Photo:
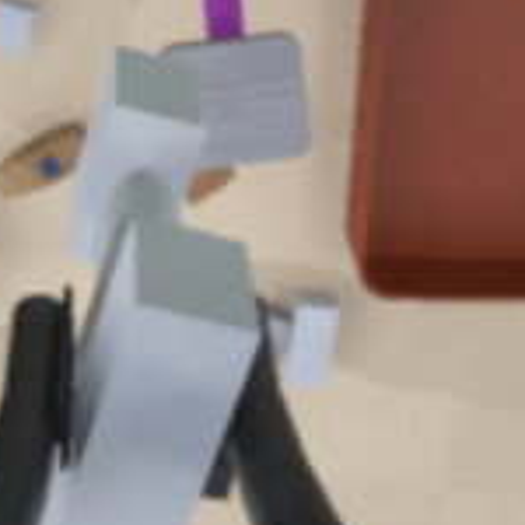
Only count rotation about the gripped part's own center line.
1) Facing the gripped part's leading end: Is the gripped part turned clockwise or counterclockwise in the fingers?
Counterclockwise
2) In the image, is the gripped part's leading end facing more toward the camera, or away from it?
Away
